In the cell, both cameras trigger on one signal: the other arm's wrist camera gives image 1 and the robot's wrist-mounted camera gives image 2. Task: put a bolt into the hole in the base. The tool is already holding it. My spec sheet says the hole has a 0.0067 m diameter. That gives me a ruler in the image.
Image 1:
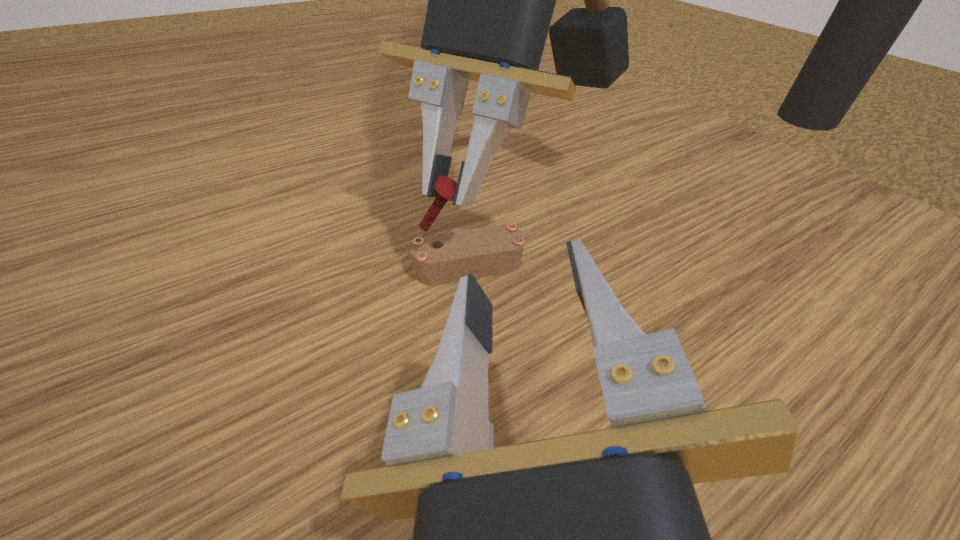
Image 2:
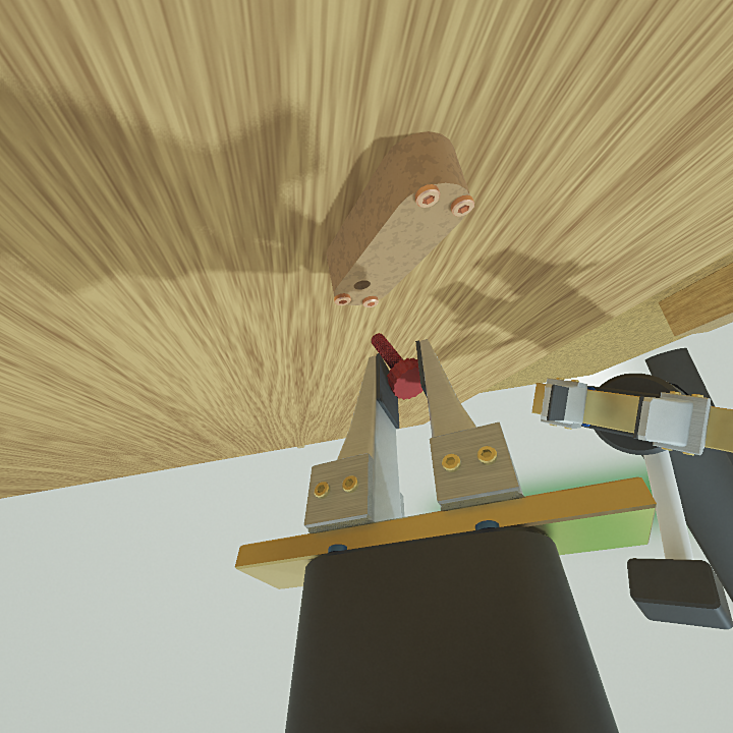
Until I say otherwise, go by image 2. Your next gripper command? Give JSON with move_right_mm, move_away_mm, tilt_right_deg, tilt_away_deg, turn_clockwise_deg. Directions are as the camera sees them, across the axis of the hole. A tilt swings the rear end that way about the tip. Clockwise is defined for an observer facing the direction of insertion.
{"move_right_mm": -1.3, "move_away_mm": -10.4, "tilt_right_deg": -17, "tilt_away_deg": 30, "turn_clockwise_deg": 0}
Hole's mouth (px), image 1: (437, 244)
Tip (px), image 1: (423, 228)
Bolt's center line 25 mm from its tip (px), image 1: (447, 191)
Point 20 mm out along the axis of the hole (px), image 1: (435, 217)
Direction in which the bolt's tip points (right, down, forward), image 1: [-0.56, 0.69, 0.46]
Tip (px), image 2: (377, 339)
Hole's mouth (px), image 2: (362, 285)
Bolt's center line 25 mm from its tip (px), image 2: (406, 376)
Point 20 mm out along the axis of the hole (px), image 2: (372, 331)
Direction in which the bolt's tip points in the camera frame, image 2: [-0.39, -0.58, 0.72]
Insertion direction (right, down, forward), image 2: [-0.19, -0.94, 0.29]
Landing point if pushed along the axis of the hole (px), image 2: (368, 296)
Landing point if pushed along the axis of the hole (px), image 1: (425, 254)
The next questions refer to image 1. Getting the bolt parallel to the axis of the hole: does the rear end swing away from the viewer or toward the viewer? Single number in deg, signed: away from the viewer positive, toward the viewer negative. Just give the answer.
-7
